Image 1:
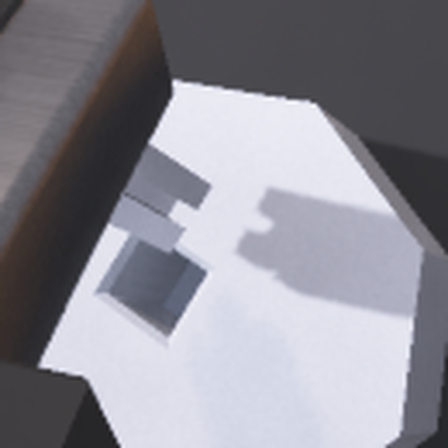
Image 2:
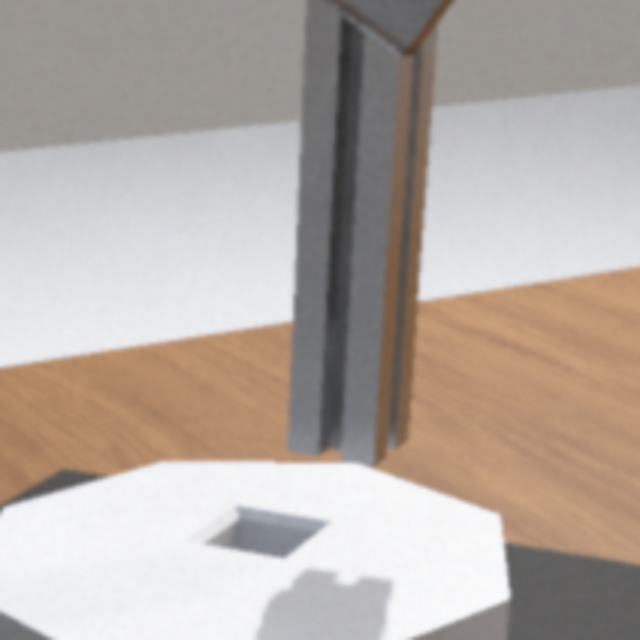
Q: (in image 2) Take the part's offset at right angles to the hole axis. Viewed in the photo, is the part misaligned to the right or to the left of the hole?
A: Right

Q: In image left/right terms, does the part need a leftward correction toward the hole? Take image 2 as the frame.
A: Yes

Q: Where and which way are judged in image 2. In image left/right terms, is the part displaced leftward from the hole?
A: No

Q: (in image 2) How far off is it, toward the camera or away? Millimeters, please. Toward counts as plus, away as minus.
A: +5 mm

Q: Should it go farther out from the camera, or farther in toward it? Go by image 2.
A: Farther out from the camera, 5 mm.

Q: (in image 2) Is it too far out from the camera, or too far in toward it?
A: Too far in toward the camera, 5 mm.

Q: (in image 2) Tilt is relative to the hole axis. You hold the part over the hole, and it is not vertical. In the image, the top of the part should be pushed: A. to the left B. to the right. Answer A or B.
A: A

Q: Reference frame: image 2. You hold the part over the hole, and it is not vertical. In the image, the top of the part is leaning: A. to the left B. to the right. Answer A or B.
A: B
